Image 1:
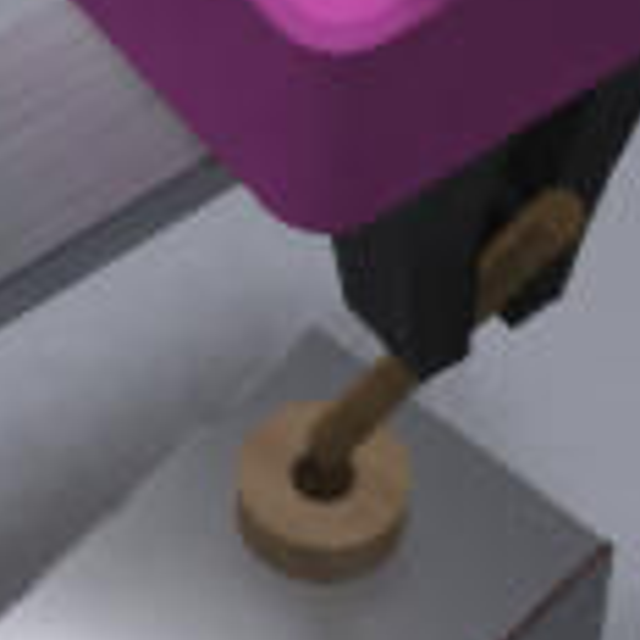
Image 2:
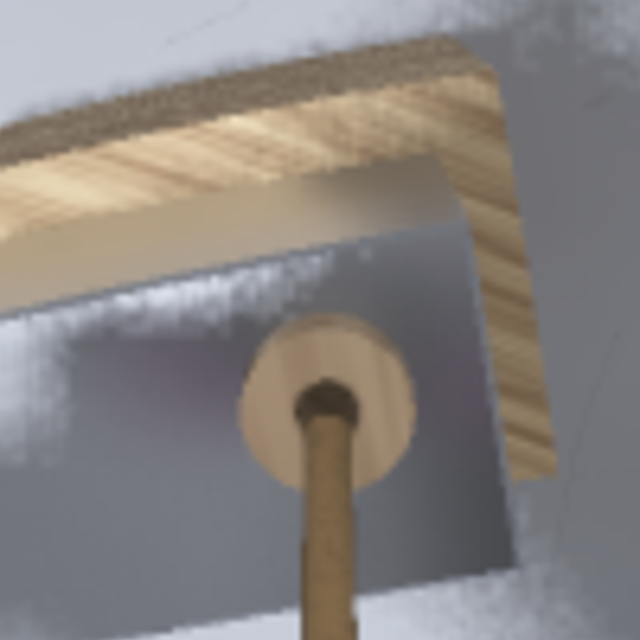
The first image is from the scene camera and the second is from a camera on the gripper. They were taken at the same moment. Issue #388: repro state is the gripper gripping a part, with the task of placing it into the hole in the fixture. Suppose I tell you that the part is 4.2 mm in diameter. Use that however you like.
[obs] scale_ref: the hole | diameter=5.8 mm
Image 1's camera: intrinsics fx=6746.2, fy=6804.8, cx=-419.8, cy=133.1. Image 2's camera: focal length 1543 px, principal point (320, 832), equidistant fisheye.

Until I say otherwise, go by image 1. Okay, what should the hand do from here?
Tilt the part's rear end 15° left and 15° farther from the camera, pivoting on its tip. Then slide it straight in.
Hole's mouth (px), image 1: (324, 473)
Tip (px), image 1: (328, 442)
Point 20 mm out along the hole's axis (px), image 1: (335, 347)
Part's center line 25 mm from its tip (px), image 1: (411, 360)
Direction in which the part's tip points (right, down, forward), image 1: [-0.18, 0.32, 0.93]
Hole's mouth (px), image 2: (327, 413)
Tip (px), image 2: (327, 433)
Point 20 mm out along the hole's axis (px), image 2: (326, 489)
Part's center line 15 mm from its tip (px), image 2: (328, 552)
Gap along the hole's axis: 5.3 mm
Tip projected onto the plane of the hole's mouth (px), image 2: (327, 415)
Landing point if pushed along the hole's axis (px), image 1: (325, 475)
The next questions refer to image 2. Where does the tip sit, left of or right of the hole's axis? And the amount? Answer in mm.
0.0 mm
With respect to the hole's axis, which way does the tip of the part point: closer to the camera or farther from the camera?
Closer
